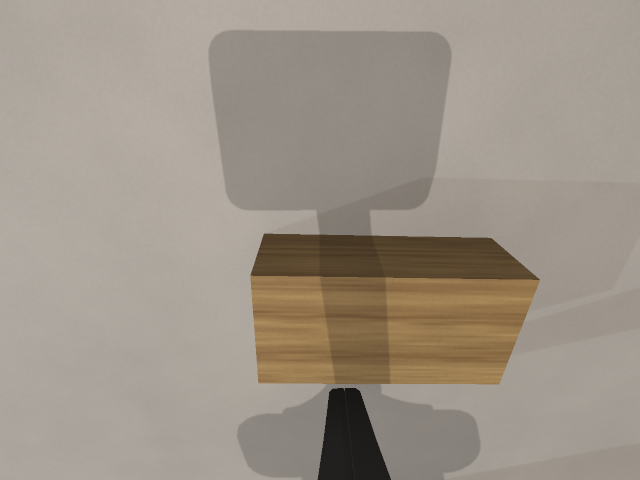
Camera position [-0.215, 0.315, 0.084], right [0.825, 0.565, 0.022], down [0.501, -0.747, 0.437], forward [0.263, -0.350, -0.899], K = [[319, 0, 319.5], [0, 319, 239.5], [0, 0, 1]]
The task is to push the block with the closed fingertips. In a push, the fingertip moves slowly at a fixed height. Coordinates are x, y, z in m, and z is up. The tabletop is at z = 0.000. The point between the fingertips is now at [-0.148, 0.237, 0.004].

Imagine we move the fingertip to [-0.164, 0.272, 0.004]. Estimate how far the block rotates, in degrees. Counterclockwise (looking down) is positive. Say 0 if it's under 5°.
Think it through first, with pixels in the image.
The push goes from [344, 394] to [371, 310].
In the image, it goes mostly up.
The center of mass is at [379, 307]. Projected to the push's height, it's at [375, 293].
The push's line passes through the center of mass.
Pushing up, through the center of mass, slides it with almost no turn.
Answer: 0
